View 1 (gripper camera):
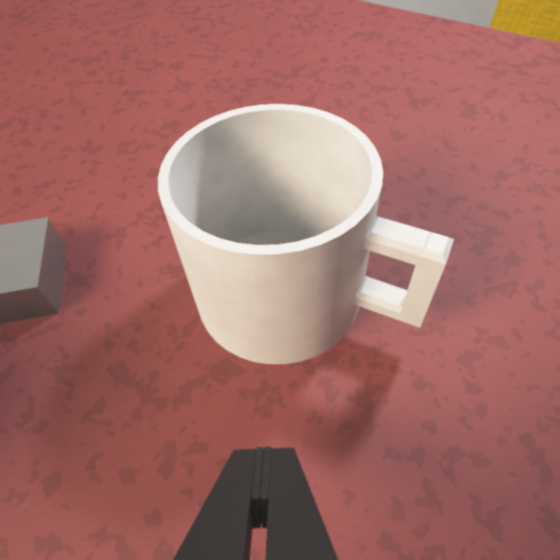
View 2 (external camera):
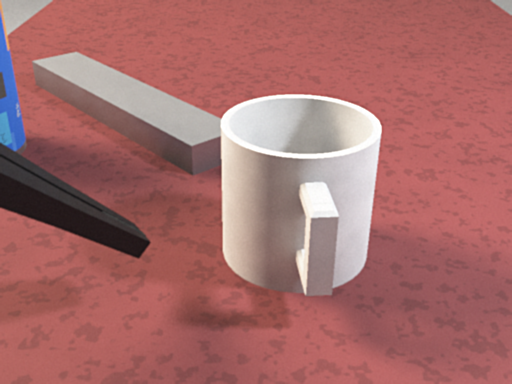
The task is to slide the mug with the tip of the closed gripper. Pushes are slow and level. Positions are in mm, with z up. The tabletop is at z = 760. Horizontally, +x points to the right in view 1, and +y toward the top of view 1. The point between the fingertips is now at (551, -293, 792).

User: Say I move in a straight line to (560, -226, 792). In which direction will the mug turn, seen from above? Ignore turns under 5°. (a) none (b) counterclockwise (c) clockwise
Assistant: a
